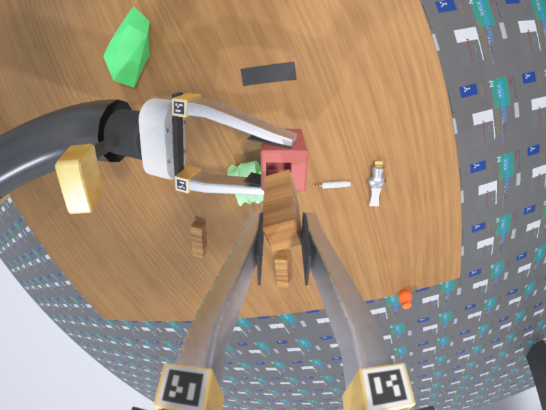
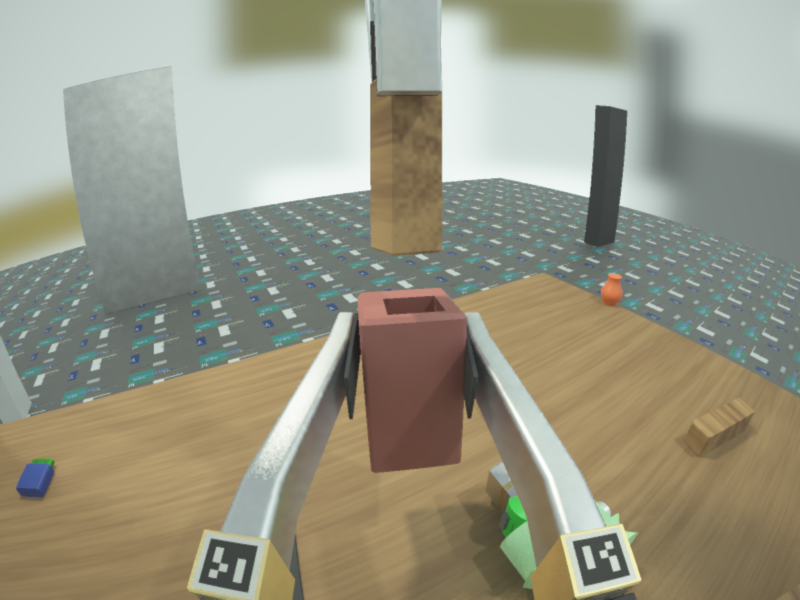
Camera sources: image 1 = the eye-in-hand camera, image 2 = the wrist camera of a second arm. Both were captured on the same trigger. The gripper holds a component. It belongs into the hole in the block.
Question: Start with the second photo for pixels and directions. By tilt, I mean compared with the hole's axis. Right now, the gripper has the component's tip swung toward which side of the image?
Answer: Left

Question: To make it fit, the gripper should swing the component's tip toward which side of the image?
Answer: Right

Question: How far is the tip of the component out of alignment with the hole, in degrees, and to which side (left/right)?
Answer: 1.6 degrees, left

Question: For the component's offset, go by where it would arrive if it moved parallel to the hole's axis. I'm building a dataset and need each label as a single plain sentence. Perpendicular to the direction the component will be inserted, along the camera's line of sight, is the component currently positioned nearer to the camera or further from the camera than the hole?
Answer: It is positioned further from the camera.

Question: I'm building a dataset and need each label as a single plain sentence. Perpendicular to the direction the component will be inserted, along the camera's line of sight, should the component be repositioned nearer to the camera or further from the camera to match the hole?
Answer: It should be repositioned nearer to the camera.

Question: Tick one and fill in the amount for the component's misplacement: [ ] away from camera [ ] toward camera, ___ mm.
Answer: Away from camera, 2 mm

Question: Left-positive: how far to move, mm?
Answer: -2 mm
